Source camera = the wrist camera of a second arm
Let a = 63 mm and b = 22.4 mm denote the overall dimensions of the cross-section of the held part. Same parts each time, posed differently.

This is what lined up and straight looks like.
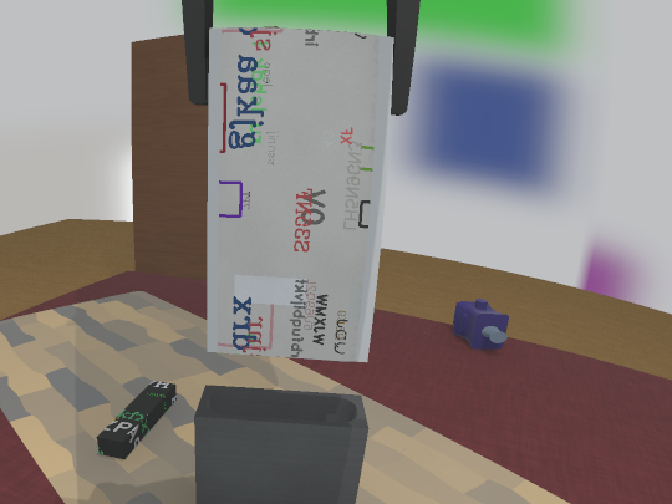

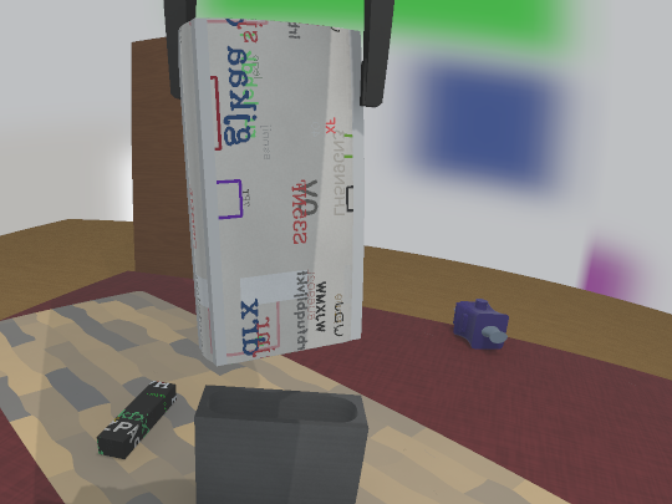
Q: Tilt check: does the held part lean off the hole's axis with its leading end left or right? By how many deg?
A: right, 4°
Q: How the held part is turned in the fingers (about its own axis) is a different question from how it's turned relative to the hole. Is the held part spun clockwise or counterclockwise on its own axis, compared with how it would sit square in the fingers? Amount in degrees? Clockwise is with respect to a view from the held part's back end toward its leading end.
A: counterclockwise, 28°
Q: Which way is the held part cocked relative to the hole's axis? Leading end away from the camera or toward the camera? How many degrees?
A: 0°
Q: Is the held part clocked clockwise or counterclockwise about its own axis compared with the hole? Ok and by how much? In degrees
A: counterclockwise, 28°
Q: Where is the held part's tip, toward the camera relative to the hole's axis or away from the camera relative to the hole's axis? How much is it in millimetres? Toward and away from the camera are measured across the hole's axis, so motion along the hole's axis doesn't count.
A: toward, 1.9 mm

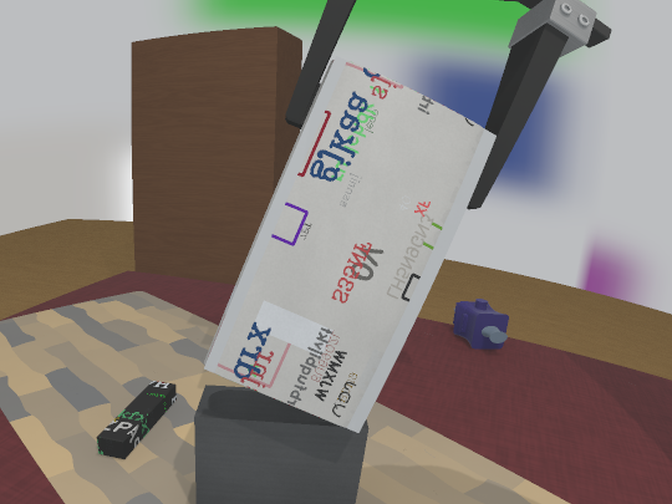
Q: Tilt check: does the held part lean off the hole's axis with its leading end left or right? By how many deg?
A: left, 20°
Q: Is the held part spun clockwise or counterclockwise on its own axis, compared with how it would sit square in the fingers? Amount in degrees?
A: 0°
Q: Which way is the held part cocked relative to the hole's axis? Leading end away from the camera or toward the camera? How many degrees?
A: toward, 9°
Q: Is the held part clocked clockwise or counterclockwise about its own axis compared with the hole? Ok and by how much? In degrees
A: 0°
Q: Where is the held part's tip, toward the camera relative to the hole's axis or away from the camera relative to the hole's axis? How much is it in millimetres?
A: toward, 17.3 mm

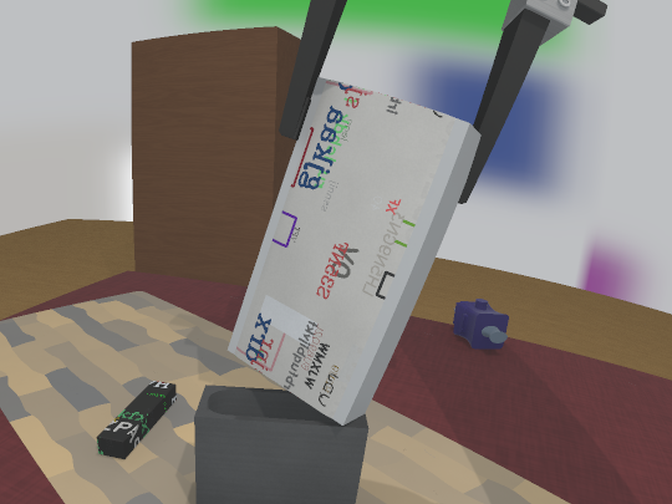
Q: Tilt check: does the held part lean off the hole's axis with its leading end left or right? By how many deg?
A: left, 16°
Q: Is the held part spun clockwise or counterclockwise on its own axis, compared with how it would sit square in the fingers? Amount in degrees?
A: clockwise, 26°
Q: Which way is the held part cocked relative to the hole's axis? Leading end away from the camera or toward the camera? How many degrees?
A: 0°
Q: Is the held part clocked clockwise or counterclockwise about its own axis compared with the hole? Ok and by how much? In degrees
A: clockwise, 34°
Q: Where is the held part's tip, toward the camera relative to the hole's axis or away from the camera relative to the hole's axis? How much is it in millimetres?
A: away, 6.6 mm

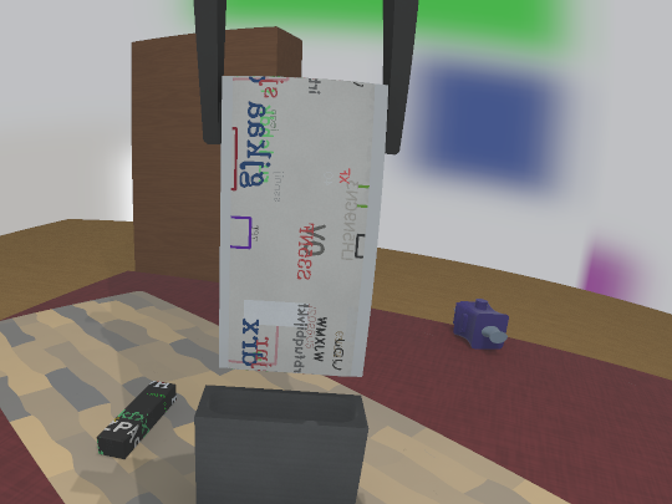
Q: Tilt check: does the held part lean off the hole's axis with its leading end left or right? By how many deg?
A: 0°
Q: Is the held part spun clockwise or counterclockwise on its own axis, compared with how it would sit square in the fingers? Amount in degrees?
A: 0°
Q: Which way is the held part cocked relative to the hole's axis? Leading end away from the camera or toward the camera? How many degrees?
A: 0°
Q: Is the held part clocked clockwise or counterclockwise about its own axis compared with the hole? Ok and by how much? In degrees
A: 0°
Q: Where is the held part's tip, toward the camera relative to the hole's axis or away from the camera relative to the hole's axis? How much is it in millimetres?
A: away, 19.7 mm

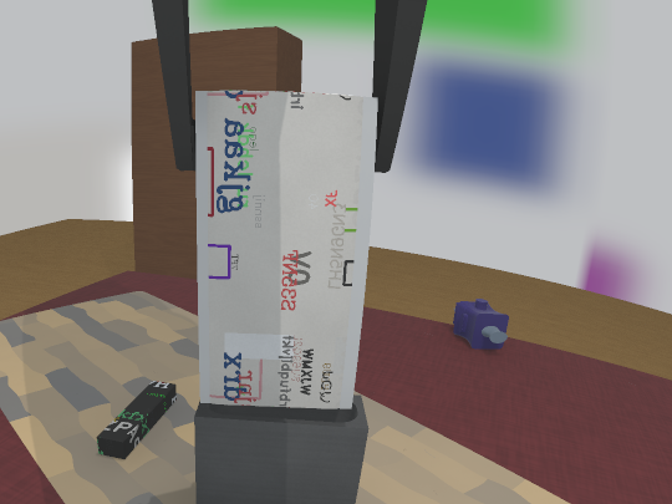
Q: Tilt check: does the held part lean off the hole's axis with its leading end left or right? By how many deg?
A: right, 1°
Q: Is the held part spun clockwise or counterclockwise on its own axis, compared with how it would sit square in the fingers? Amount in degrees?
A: clockwise, 4°
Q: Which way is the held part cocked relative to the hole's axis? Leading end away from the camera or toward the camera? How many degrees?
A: away, 1°
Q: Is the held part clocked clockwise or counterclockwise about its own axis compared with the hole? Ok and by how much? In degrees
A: counterclockwise, 2°
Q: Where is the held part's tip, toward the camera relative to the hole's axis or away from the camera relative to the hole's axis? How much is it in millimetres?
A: away, 2.3 mm

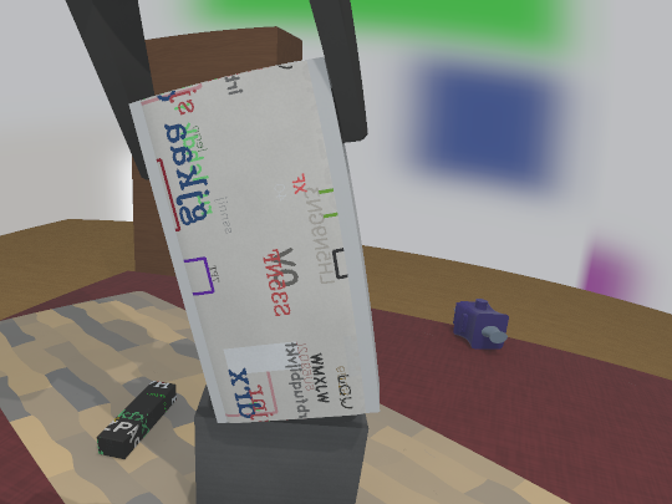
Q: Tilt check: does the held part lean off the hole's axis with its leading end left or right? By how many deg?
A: right, 14°
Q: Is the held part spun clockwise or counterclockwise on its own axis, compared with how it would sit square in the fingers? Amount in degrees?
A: counterclockwise, 9°
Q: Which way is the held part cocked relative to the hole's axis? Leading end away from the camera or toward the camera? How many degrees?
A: away, 4°
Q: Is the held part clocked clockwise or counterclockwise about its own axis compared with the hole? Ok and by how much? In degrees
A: clockwise, 7°
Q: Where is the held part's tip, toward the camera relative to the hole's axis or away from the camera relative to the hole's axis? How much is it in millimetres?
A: toward, 15.7 mm

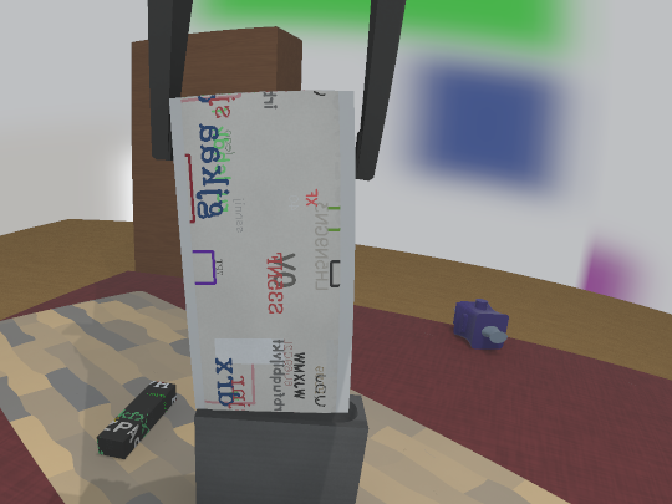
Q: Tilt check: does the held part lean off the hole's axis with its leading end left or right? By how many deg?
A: right, 4°
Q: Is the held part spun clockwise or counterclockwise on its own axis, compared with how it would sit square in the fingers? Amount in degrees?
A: 0°
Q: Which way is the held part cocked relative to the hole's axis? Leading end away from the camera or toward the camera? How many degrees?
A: away, 1°
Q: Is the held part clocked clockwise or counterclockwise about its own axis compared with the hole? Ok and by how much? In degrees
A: clockwise, 2°
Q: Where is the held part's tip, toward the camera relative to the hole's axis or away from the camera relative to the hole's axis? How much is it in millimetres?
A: toward, 0.9 mm
